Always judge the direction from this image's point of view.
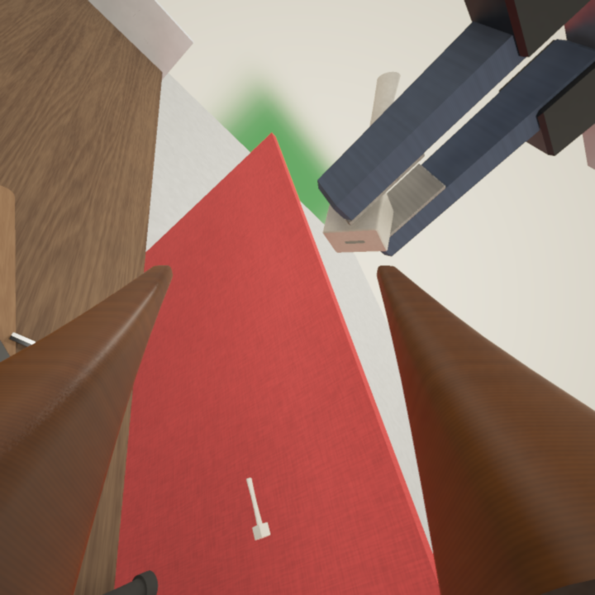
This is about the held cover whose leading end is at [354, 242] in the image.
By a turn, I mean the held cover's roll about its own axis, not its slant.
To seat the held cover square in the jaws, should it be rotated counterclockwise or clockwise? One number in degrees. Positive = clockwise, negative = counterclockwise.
-12
